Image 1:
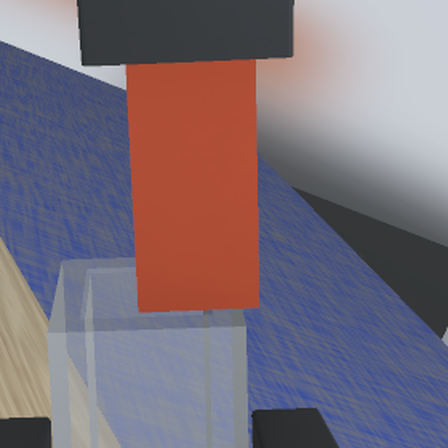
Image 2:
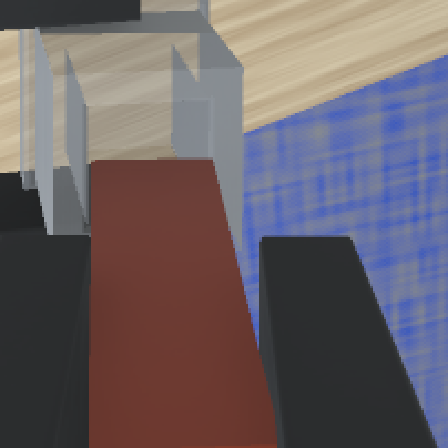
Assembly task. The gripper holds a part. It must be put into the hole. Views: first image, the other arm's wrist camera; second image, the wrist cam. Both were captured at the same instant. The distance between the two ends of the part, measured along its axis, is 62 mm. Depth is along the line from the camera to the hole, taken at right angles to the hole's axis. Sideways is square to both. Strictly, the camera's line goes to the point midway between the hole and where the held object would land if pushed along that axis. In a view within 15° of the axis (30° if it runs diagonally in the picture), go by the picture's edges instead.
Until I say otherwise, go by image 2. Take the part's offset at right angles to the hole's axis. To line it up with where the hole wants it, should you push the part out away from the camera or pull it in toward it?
Pull in

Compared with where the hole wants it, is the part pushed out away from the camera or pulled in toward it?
Pushed out

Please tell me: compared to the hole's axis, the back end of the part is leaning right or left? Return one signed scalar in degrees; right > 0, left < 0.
-5.9

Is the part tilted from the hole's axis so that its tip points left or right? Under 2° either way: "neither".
Right

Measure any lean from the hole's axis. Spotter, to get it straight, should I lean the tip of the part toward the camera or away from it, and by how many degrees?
Toward the camera, 3.0°

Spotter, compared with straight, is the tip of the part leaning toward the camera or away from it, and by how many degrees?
Away from the camera, 3.0°

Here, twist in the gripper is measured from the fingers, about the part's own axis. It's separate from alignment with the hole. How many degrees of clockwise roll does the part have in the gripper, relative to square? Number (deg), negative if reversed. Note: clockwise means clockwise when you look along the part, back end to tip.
0.0
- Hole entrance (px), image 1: [146, 290]
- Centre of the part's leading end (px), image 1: [195, 280]
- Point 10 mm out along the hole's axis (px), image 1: [143, 209]
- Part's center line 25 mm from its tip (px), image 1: [188, 80]
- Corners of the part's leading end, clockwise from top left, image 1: [138, 255], [247, 251], [259, 307], [138, 312]
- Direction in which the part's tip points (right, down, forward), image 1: [0.04, 0.96, 0.28]
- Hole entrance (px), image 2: [149, 164]
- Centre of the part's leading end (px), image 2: [152, 218]
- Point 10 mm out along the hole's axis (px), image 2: [163, 196]
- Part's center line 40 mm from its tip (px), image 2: [169, 390]
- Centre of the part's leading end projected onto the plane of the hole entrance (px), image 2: [150, 215]
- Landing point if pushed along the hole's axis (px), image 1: [195, 287]
